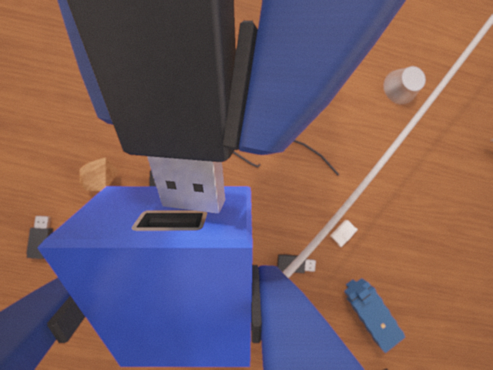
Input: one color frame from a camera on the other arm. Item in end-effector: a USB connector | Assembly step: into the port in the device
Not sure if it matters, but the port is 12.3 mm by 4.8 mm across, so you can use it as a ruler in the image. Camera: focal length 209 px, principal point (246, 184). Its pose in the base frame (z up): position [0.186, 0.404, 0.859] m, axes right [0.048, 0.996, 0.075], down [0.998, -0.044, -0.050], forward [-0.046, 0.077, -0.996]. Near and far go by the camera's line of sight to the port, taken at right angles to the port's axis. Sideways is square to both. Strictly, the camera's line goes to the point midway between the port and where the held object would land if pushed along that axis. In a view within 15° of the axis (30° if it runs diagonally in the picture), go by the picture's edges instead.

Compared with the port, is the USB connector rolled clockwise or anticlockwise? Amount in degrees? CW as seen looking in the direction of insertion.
12 deg clockwise
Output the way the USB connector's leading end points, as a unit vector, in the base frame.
[0.81, 0.02, -0.59]
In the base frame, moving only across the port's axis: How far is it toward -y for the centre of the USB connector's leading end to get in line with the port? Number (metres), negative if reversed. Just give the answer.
0.0048
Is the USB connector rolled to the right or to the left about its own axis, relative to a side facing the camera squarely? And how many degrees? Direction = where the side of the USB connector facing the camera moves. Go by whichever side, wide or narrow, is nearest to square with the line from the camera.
30 deg left
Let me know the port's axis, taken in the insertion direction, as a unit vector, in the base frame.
[0.84, 0.00, -0.54]
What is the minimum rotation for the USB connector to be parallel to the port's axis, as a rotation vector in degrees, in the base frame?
[-1, -4, -1]
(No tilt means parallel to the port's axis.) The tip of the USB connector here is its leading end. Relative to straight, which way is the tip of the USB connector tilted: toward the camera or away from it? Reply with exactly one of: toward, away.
away
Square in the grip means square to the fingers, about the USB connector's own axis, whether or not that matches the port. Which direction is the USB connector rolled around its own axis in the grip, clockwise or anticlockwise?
Anticlockwise
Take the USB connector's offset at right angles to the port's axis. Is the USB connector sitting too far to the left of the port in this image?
No
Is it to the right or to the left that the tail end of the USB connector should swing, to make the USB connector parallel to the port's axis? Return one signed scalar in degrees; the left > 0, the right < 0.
-2
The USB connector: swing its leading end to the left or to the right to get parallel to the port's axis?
Left
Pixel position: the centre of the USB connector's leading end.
(194, 203)
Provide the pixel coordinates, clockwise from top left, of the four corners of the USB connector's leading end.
(172, 194), (225, 200), (219, 214), (162, 207)
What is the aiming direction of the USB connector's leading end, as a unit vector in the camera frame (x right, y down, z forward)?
[0.02, 0.83, 0.55]
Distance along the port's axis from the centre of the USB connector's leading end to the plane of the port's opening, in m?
0.0027 m
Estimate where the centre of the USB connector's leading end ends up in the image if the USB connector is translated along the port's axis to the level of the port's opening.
(196, 214)
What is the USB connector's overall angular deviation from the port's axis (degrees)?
4
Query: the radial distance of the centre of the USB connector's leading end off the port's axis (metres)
0.0050
